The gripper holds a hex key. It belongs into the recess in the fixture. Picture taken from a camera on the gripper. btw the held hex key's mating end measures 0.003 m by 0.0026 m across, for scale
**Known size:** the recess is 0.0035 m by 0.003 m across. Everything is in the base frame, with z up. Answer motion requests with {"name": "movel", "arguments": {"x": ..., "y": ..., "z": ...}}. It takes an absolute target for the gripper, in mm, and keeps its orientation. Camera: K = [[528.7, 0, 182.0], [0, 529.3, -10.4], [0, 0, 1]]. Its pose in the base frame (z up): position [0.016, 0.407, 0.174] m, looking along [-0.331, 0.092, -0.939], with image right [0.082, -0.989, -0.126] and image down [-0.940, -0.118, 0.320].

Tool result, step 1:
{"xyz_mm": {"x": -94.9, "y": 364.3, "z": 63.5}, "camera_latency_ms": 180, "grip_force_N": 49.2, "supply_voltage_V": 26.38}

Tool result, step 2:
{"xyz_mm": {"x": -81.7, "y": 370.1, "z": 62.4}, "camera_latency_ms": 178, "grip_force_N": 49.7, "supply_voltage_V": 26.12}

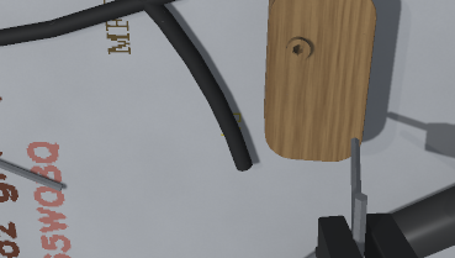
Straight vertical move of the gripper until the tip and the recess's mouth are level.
{"name": "movel", "arguments": {"x": -81.7, "y": 370.1, "z": 57.9}}

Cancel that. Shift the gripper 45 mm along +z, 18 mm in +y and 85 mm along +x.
{"name": "movel", "arguments": {"x": 3.3, "y": 388.1, "z": 107.4}}

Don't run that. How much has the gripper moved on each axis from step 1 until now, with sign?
{"x": 13.2, "y": 5.8, "z": -1.1}

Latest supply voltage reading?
26.12 V
